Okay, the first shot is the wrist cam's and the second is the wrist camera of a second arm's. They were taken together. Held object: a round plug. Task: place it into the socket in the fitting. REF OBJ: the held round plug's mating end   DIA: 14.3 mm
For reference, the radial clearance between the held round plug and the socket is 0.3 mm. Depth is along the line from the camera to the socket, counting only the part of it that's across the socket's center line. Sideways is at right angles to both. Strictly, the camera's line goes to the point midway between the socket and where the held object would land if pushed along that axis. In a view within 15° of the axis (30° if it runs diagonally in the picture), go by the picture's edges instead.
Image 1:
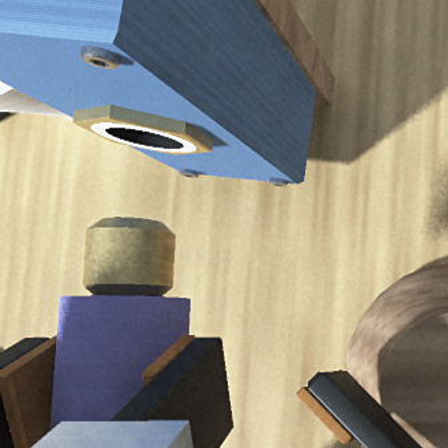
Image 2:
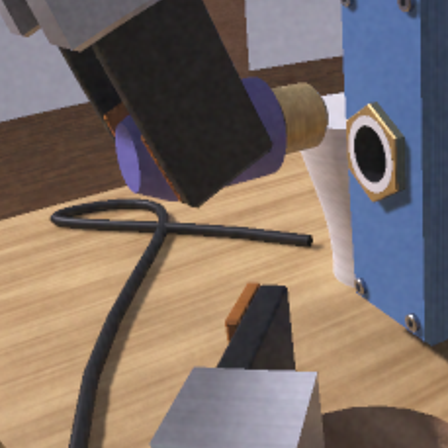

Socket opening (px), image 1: (145, 138)
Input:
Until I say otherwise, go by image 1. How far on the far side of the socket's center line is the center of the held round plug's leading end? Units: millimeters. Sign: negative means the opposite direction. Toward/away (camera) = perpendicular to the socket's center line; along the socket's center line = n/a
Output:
-18.2
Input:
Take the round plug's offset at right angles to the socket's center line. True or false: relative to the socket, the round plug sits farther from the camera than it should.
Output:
False
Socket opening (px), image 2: (369, 154)
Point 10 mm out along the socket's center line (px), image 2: (335, 162)
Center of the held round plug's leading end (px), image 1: (133, 221)
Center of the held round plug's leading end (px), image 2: (315, 113)
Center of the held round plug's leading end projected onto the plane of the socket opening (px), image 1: (150, 118)
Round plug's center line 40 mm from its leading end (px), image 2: (143, 154)
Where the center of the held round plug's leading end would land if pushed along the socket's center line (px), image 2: (389, 99)
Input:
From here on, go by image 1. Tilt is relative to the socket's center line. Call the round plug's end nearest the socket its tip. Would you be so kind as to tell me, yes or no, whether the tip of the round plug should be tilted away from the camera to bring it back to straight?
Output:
No
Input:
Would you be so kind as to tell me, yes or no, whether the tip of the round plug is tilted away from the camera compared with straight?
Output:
Yes
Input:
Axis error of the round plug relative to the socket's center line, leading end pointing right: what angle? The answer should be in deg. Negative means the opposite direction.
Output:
-5
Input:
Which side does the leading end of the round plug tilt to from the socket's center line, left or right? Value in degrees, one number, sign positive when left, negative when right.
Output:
5
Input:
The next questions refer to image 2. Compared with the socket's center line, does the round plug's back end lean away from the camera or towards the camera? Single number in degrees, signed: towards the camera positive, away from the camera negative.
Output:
6
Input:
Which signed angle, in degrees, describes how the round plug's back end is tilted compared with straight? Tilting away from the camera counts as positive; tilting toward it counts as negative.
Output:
-6°
